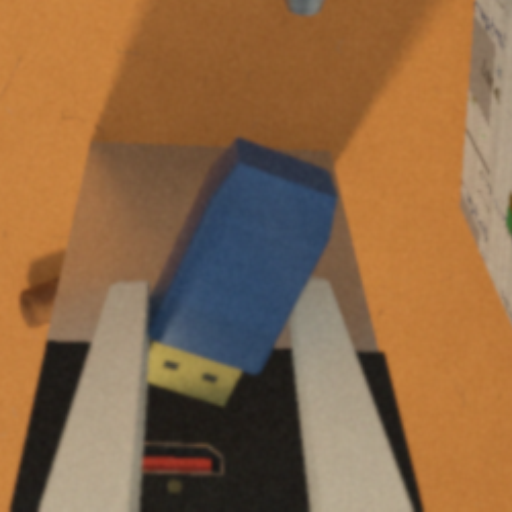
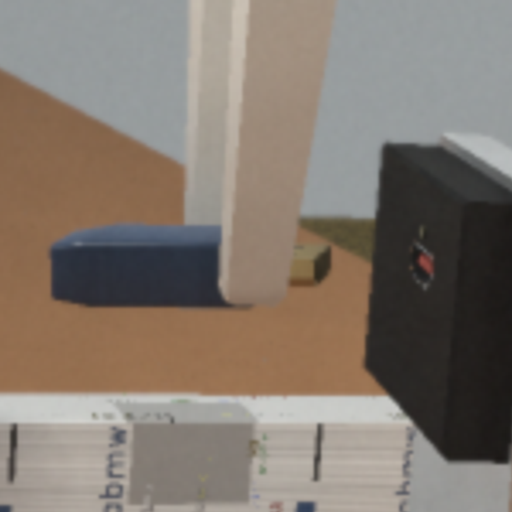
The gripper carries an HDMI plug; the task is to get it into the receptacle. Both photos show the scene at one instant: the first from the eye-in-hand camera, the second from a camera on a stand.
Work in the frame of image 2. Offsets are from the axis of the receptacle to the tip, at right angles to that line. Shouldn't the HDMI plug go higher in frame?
Yes
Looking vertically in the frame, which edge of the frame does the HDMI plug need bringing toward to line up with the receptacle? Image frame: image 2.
The top edge
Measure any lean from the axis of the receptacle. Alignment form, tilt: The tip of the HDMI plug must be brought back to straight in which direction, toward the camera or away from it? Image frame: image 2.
The tip must be brought back 21° away from the camera.
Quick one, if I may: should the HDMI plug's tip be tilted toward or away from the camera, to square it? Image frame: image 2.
Away
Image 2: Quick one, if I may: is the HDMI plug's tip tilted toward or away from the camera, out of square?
Toward
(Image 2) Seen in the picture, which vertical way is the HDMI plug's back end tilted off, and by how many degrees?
Down, 2°
